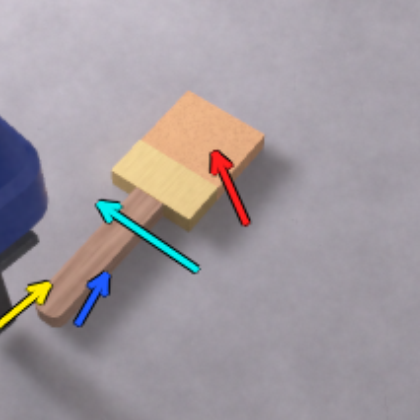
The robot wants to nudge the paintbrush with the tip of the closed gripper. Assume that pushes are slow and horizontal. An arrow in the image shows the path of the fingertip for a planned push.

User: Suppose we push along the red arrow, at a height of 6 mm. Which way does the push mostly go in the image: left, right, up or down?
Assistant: up

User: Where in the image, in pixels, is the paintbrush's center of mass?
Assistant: (158, 192)

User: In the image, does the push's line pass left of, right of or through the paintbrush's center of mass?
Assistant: Right of it

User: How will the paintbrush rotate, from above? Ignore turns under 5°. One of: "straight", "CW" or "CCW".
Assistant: CCW
